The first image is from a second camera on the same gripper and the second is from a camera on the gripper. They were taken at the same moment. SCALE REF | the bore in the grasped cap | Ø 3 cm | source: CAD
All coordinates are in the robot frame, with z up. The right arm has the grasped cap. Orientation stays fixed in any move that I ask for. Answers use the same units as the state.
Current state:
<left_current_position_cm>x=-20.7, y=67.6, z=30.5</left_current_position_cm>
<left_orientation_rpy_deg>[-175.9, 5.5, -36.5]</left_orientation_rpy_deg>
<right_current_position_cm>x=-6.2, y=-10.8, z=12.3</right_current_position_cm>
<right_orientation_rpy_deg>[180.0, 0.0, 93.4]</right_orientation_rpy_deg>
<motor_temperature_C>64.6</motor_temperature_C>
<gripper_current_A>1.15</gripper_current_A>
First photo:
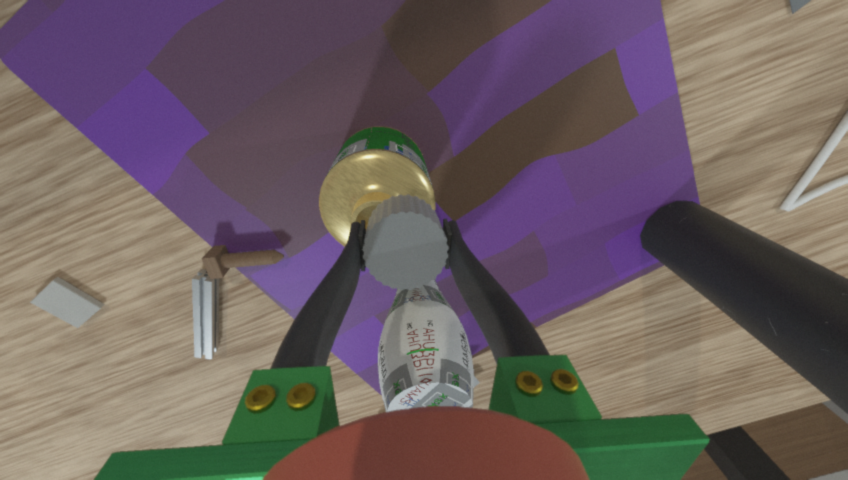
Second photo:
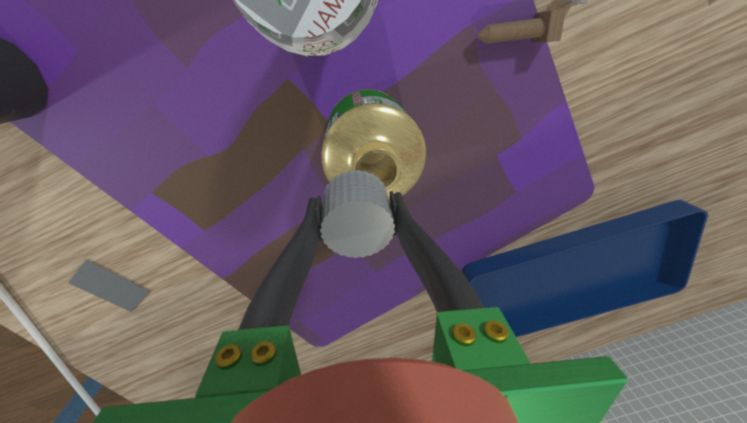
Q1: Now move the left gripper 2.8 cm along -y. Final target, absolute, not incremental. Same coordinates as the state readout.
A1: x=-20.7, y=64.8, z=30.5
